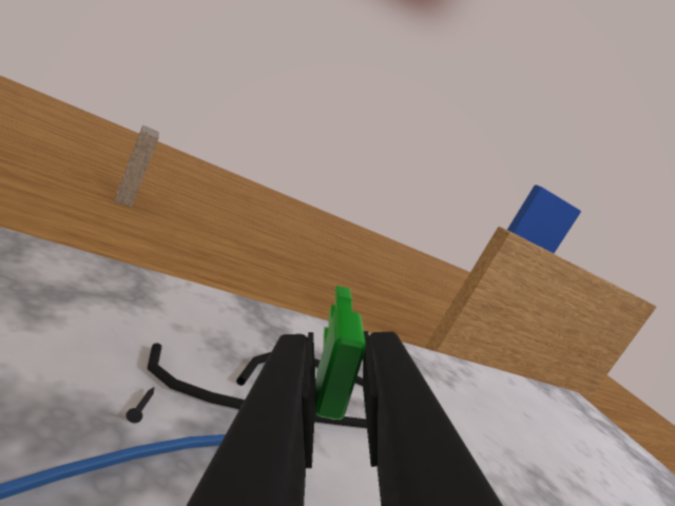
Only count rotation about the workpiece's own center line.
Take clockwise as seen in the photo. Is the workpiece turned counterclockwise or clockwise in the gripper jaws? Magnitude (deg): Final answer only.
clockwise, 16°
